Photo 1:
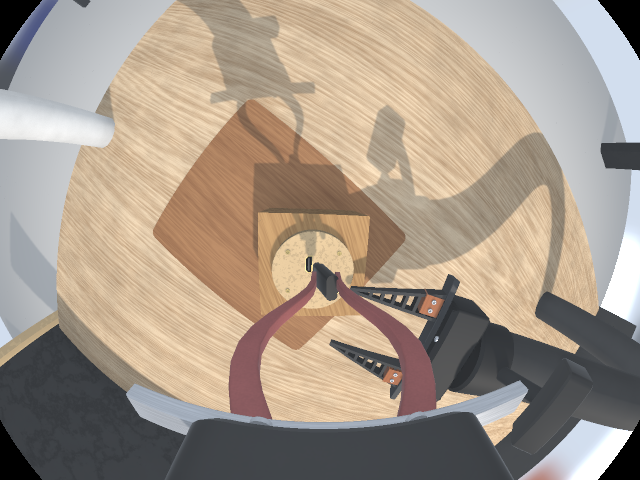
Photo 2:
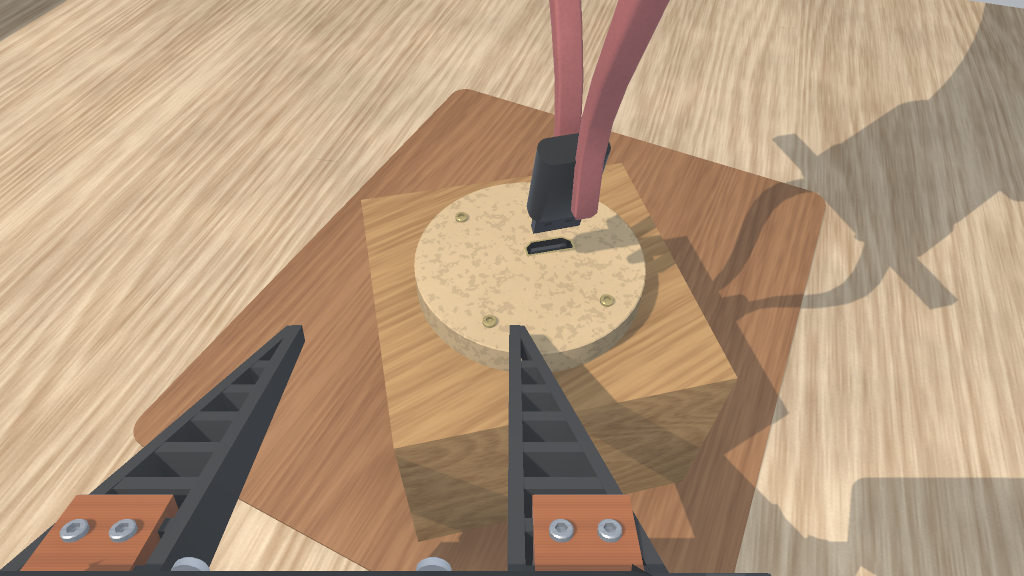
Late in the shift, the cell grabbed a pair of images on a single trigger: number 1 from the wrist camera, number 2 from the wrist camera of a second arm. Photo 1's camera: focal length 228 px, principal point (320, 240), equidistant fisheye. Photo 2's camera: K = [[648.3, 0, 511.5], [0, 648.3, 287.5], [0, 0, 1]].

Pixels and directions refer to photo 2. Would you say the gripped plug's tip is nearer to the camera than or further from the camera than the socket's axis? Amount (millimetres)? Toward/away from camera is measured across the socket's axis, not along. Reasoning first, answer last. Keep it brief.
Photo 2: tip at (554, 223), socket at (548, 245)
Photo 1: tip at (315, 270), socket at (308, 264)
Let g be the gap along the axis, d the offset away from photo 2's camera, and s the offset to the right in photo 2
s ≈ 1.0 mm
In photo 2 it looks 6.5 mm out along the axis: 0.7 g + 0.72 d = 6.5
In photo 1 it looks 4.7 mm across the axis (right is positive): -0.91 d + 0.42 s = 4.7
Solving: g = 14.1 mm, d = -4.7 mm
So: Nearer, 4.7 mm
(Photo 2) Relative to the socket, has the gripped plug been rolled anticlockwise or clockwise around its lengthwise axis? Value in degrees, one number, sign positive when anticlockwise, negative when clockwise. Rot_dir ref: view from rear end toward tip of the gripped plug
1
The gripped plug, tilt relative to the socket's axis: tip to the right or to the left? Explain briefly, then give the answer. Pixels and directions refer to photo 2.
Tip at (554, 223)
30 mm back along its center line: (570, 161)
If it were straight, that would be at (562, 139)
The difference has a component of 10.0 px to the right
At about 3.97 px/mm, that's 10.0 / 3.97 = 2.5 mm
Its rear end leans asin(2.5 / 30) = 5° that way, so its tip points to the left
So: Left
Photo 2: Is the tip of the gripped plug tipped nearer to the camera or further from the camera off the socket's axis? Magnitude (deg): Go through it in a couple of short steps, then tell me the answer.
If it were straight, the gripped plug would be seen about 46° from end-on
It's seen about 32° from end-on
Its rear end leans 46 - 32 = 14° nearer to the camera, so its tip points further from the camera
So: Further, 14 degrees
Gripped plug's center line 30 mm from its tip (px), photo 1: (329, 285)
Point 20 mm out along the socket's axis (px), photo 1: (309, 272)
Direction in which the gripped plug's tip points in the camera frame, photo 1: [-0.33, -0.20, 0.92]
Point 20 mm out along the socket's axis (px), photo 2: (553, 197)
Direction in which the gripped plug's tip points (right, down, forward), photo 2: [-0.08, 0.43, 0.90]
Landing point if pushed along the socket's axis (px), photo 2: (551, 256)
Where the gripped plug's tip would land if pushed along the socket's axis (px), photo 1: (314, 265)
